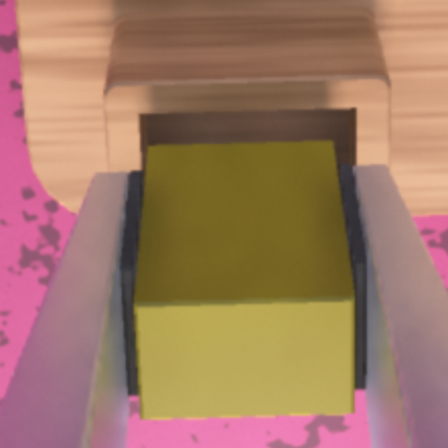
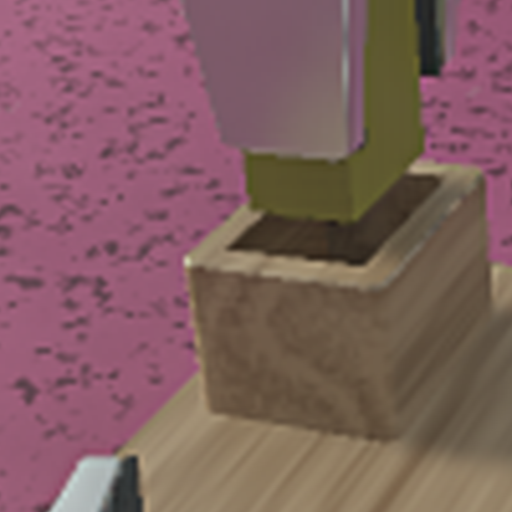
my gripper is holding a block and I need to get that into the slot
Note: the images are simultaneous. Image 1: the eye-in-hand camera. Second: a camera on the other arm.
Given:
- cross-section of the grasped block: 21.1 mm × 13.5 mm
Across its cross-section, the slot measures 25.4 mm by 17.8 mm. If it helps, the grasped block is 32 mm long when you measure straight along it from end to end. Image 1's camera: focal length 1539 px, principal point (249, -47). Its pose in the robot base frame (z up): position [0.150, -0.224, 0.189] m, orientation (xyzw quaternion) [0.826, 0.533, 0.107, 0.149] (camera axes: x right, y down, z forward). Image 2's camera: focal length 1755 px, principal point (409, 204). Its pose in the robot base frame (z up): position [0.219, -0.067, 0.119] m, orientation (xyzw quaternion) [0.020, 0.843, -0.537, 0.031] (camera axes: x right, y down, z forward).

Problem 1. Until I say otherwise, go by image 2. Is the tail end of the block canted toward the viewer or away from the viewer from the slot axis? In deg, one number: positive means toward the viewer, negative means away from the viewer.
0

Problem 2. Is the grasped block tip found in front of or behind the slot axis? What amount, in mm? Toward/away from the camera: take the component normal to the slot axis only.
Behind, 0.9 mm

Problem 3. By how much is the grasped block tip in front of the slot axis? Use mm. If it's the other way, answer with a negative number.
-0.9

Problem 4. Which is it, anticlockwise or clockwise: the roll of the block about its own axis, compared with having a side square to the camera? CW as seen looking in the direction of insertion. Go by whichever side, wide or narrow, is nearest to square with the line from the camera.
Clockwise
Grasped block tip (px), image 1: (241, 193)
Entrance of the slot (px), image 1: (249, 178)
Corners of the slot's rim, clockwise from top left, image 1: (138, 113), (357, 107), (356, 240), (145, 246)
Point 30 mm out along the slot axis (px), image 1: (254, 328)
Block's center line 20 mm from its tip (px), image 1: (244, 291)
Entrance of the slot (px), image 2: (339, 211)
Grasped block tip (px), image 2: (340, 182)
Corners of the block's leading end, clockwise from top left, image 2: (249, 213), (326, 143), (425, 153), (355, 226)
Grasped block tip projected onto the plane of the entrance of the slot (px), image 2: (342, 208)
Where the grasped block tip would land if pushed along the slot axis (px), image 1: (241, 178)
